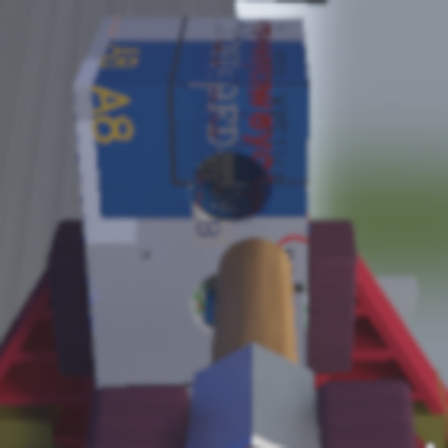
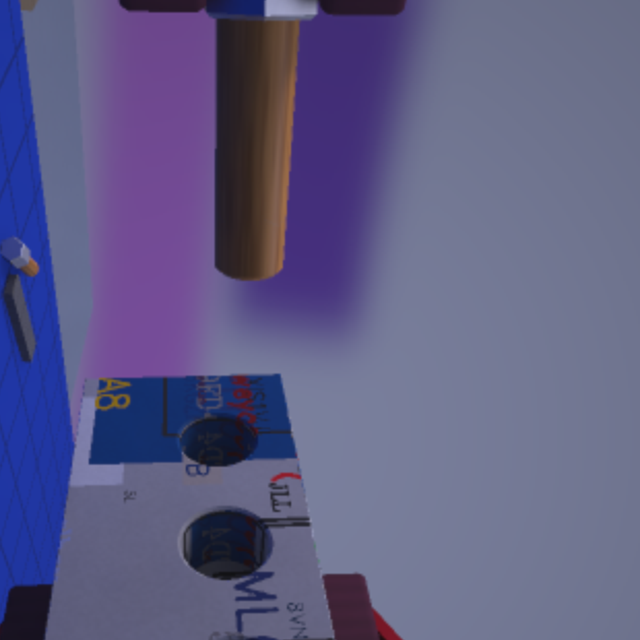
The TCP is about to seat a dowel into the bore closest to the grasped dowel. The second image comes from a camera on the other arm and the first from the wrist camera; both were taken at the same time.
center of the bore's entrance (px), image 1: [229, 189]
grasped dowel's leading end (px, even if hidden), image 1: [254, 268]
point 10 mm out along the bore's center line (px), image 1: [226, 220]
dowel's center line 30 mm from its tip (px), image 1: [253, 397]
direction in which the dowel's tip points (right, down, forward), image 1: [-0.06, -0.30, 0.95]
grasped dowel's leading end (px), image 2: [248, 269]
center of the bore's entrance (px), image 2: [217, 438]
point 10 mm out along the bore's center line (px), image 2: [217, 390]
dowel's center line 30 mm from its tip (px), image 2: [257, 21]
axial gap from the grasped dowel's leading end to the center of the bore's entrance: 29 mm
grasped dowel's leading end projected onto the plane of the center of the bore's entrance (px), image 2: [241, 423]
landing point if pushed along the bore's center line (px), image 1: [256, 169]

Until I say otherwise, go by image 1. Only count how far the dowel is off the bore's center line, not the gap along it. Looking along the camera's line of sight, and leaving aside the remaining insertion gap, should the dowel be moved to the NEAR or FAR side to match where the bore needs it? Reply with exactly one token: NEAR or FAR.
FAR

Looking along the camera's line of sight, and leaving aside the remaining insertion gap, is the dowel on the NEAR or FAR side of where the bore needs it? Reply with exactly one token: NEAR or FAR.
NEAR

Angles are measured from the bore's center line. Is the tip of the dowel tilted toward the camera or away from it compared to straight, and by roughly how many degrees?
Away from the camera, 5.9°

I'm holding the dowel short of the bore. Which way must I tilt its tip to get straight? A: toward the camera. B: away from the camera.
A

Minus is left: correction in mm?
-4 mm

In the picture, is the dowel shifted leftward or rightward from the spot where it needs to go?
It's shifted rightward.
